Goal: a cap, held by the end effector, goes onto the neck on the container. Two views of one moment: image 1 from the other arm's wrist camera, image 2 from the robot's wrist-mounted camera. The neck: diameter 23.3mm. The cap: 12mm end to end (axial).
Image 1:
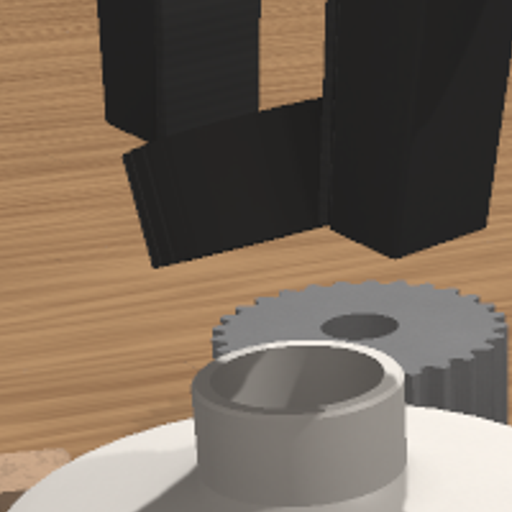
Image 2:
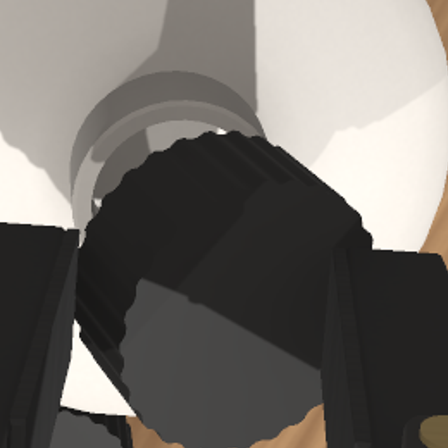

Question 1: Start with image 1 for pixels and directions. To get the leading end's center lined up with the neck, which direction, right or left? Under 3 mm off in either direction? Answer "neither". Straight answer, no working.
neither
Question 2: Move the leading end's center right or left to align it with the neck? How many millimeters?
Right, 0.9 mm
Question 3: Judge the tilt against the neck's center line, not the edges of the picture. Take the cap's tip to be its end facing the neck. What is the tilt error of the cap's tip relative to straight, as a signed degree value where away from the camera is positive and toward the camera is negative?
-17°
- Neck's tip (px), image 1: x=297, y=375
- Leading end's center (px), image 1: x=280, y=236
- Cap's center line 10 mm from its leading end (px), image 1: x=255, y=142
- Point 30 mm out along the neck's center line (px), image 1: x=280, y=99
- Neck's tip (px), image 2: x=178, y=202
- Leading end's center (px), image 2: x=199, y=259
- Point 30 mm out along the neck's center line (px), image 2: x=209, y=337
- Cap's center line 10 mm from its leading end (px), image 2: x=245, y=308
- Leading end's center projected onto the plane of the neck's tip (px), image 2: x=183, y=196
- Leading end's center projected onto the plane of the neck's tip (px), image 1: x=289, y=376
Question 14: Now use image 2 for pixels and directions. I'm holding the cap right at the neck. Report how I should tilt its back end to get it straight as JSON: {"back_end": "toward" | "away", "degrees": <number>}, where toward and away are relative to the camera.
{"back_end": "toward", "degrees": 8}
